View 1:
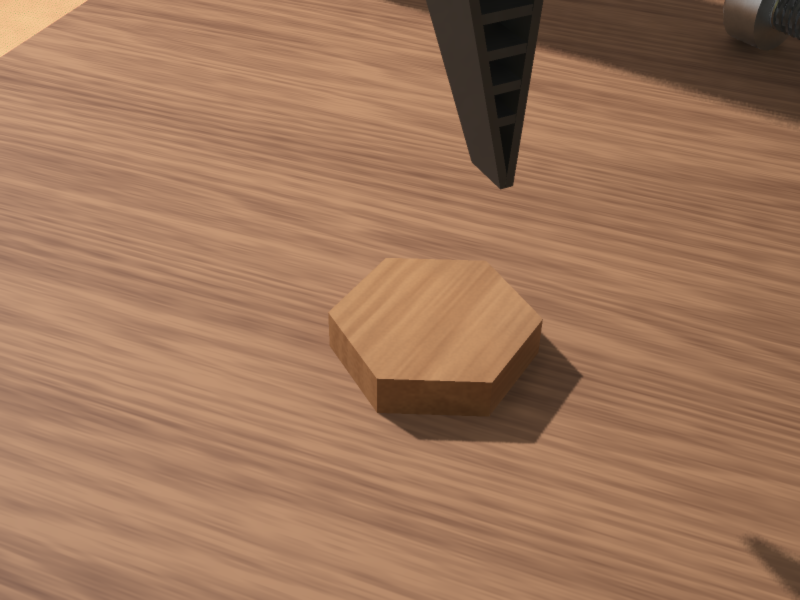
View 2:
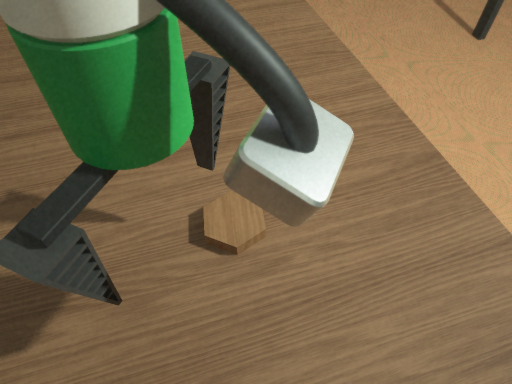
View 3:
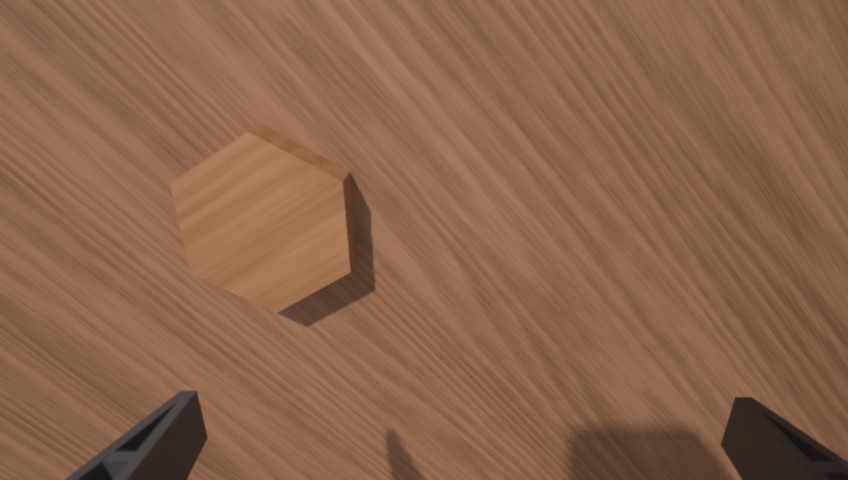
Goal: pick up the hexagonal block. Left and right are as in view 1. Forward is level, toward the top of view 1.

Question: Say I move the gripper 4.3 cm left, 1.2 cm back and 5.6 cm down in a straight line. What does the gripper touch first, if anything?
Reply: Nothing
